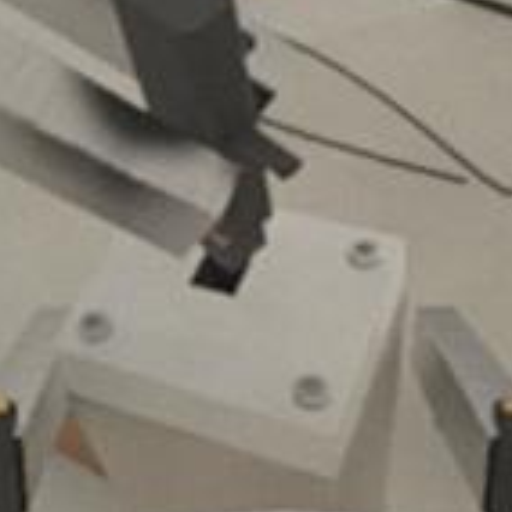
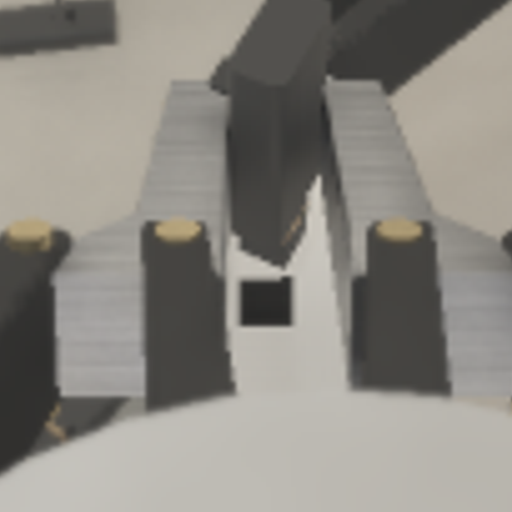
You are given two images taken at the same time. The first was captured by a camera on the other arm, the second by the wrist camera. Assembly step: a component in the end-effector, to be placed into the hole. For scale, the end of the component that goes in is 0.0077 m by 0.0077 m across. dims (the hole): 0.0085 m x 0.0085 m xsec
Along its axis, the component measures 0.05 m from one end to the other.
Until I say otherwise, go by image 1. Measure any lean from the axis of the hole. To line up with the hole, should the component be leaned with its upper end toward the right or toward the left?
Its upper end should be leaned toward the right.
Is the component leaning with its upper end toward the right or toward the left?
Its upper end is leaning toward the left.
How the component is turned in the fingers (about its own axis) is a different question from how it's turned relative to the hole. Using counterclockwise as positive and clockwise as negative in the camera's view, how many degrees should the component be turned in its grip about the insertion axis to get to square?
+26°
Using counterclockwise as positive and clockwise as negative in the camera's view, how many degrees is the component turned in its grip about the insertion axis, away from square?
-26°
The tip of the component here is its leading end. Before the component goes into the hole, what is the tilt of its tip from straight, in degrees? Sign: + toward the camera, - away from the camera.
-2°
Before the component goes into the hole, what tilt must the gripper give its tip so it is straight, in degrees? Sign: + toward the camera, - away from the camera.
+2°
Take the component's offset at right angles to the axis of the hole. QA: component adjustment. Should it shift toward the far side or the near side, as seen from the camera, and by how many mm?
Far side, 3.5 mm
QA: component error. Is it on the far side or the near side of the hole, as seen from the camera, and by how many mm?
Near side, 3.5 mm
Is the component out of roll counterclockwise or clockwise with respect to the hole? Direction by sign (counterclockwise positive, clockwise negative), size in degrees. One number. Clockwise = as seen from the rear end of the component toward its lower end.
-26
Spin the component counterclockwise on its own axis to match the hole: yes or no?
yes
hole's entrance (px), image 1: (220, 271)
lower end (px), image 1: (233, 246)
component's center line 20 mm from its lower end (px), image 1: (212, 163)
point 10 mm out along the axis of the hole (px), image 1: (213, 235)
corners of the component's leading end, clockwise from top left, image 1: (199, 247), (235, 218), (268, 244), (232, 275)
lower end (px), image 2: (272, 241)
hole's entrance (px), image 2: (265, 301)
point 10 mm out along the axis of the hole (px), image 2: (262, 268)
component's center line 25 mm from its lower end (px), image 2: (276, 148)
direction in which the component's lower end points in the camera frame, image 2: [0.00, 0.63, 0.78]
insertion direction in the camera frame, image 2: [0.06, 0.65, 0.76]
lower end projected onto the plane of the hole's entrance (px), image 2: (275, 277)
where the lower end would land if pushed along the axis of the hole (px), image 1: (240, 285)
